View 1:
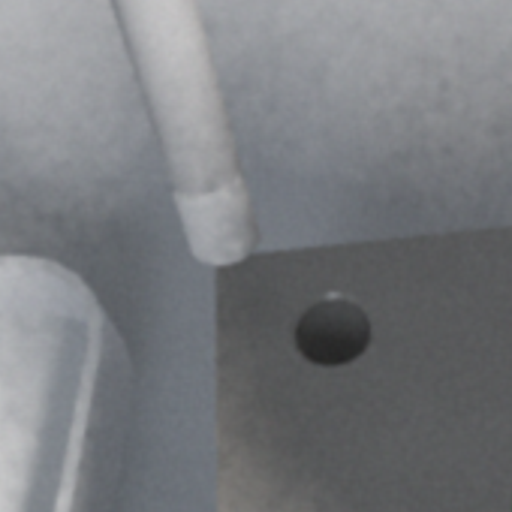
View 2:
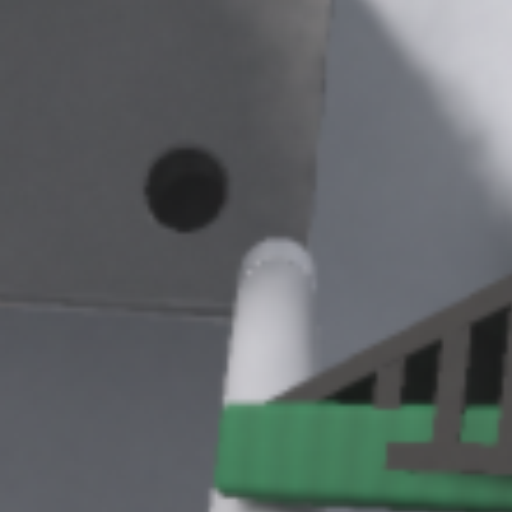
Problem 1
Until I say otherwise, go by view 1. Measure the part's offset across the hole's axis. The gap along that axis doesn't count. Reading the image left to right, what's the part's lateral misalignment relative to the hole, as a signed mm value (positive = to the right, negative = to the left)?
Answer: -10 mm

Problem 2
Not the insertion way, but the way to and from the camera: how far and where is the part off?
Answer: 13 mm too far from the camera

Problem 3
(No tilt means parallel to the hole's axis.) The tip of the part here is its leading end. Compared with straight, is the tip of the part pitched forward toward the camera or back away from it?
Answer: The tip is pitched forward toward the camera.

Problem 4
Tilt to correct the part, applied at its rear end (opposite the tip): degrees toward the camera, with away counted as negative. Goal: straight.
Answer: 16°
